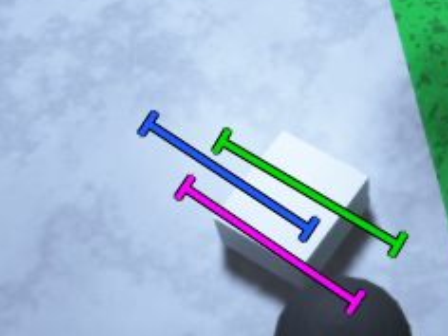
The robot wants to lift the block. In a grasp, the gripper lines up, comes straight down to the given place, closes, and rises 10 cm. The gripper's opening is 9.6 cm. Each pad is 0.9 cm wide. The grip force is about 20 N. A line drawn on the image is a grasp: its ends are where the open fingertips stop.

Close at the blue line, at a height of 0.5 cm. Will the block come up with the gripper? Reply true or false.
false
